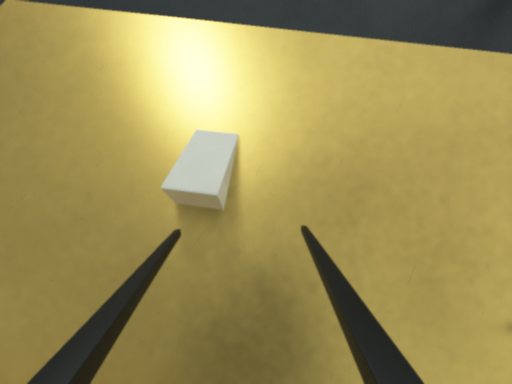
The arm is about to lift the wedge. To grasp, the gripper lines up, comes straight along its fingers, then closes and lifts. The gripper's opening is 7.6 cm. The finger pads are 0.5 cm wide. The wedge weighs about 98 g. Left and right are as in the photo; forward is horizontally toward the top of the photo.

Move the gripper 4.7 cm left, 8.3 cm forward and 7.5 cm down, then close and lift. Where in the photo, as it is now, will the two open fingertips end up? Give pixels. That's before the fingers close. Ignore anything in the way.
[169, 171] and [239, 169]

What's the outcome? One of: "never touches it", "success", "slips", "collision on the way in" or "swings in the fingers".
success
